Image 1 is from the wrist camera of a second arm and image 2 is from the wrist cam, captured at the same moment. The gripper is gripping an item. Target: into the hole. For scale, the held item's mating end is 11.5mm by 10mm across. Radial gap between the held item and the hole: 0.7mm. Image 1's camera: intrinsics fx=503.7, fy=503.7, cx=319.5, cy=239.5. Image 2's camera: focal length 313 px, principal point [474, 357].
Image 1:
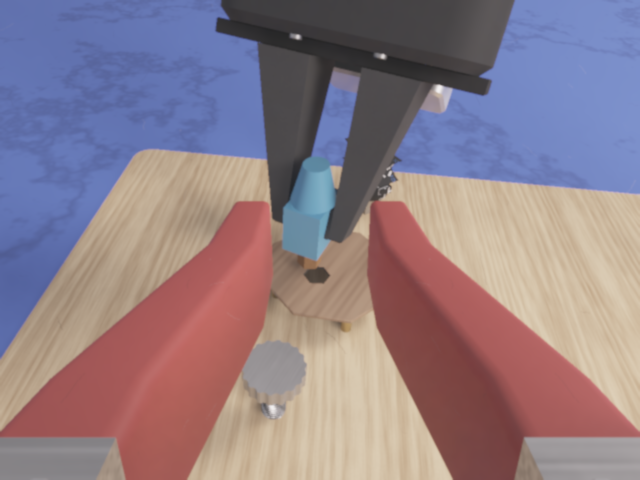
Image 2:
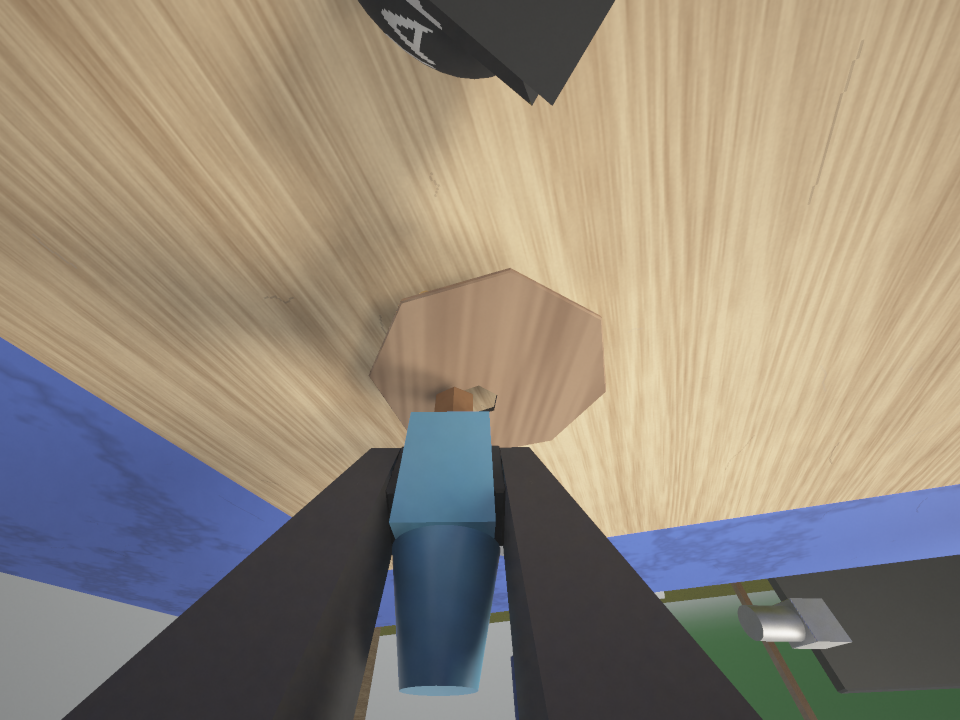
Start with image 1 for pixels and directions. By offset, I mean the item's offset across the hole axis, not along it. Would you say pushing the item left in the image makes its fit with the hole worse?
Yes
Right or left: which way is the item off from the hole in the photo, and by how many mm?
Left, 4.3 mm
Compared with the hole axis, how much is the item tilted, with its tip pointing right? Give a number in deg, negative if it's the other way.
0
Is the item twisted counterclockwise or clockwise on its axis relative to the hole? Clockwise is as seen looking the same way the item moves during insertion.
counterclockwise
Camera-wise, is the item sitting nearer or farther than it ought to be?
farther
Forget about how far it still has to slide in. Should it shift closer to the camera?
Yes
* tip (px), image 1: [309, 262]
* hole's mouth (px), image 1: [316, 274]
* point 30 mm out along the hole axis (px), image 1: [321, 226]
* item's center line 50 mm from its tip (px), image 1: [315, 175]
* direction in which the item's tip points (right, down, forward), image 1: [-0.07, 0.75, 0.65]
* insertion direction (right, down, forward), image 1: [-0.07, 0.75, 0.65]
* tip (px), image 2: [455, 400]
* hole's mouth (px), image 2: [476, 401]
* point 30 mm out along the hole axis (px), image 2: [478, 503]
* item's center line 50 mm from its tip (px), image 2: [441, 638]
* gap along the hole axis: 2.8 mm
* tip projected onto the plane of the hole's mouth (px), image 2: [455, 393]
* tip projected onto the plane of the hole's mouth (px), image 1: [308, 266]
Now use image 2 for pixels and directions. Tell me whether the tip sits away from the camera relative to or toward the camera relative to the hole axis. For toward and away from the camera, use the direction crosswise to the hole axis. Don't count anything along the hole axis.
toward
